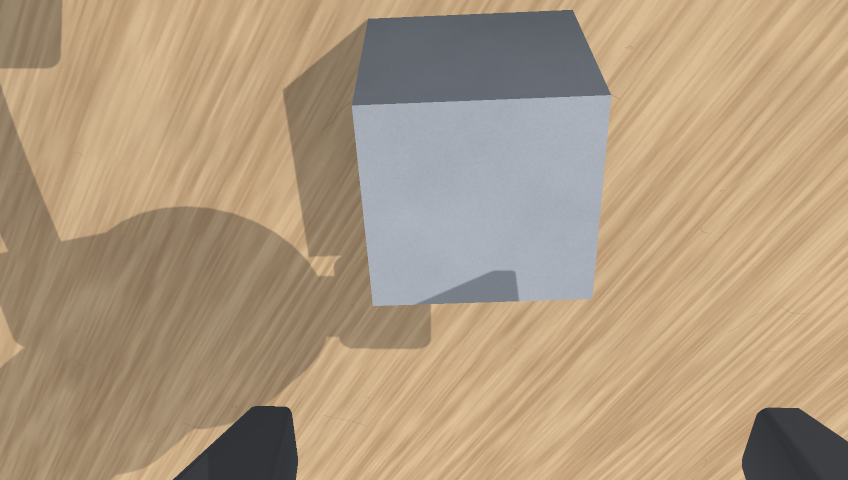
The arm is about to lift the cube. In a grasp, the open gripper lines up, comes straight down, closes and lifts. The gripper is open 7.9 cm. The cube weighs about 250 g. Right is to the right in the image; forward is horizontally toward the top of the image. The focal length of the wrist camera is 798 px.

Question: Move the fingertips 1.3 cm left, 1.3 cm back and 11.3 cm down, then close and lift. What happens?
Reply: A finger hits the cube on the way in.

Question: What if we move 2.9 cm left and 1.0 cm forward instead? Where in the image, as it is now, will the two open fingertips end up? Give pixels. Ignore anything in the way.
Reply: [114, 393] and [587, 394]

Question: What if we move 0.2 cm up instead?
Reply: [293, 444] and [753, 445]

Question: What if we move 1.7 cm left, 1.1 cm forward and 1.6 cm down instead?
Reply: [207, 328] and [639, 329]

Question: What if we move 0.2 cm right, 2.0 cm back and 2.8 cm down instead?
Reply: [330, 400] and [694, 401]

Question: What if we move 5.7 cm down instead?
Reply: [328, 247] and [668, 247]

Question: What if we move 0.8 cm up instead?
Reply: [288, 471] and [765, 473]

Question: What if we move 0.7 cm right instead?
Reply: [334, 435] and [789, 436]
